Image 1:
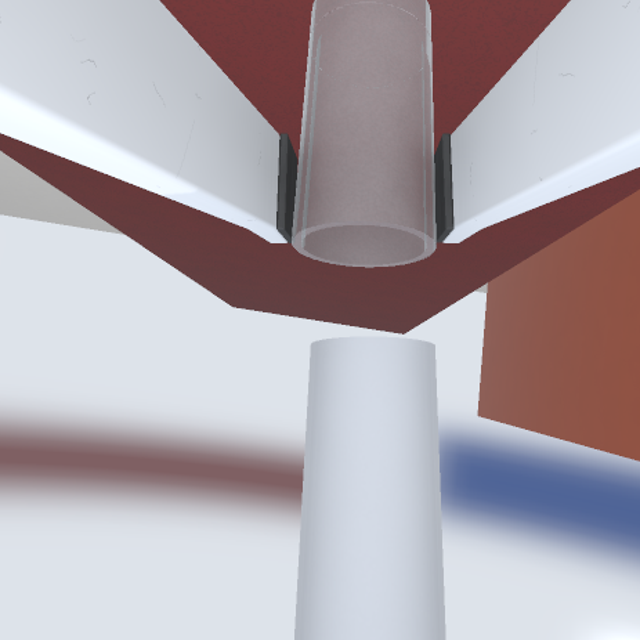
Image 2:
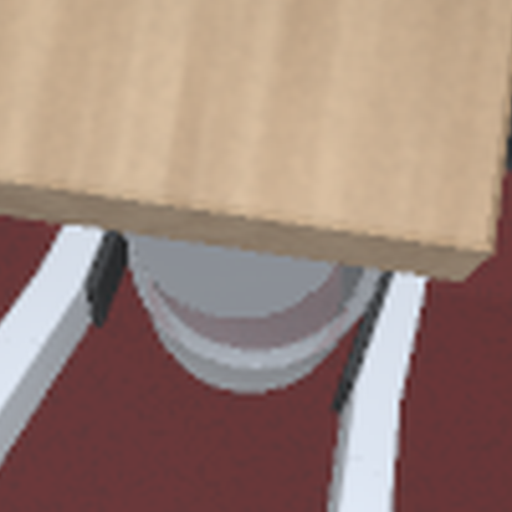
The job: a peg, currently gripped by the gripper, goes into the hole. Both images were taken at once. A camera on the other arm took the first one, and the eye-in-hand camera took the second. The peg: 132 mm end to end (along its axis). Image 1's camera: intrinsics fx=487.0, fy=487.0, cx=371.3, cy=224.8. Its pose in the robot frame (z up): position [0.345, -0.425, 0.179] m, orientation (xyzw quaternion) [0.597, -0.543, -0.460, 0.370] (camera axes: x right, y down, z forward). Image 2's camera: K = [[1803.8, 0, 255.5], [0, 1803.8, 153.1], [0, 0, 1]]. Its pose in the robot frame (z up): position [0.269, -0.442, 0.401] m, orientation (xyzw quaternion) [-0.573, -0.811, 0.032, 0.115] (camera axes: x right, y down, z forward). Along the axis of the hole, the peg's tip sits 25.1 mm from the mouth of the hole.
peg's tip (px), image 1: (372, 346)
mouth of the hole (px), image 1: (363, 247)
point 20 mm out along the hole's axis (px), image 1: (361, 324)
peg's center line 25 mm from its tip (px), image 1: (371, 460)
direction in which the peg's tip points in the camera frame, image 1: [0.01, -0.93, 0.37]
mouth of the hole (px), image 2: (256, 237)
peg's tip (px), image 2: (238, 203)
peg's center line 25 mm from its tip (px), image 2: (236, 174)
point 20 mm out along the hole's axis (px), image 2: (259, 218)
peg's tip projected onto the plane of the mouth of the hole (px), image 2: (237, 229)
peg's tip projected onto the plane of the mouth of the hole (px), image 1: (375, 247)

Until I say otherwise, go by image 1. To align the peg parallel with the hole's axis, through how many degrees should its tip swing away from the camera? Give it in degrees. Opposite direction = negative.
-0.8

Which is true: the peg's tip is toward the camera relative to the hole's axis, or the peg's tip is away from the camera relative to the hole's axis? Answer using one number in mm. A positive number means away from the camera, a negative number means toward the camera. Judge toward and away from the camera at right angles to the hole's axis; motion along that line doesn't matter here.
0.2
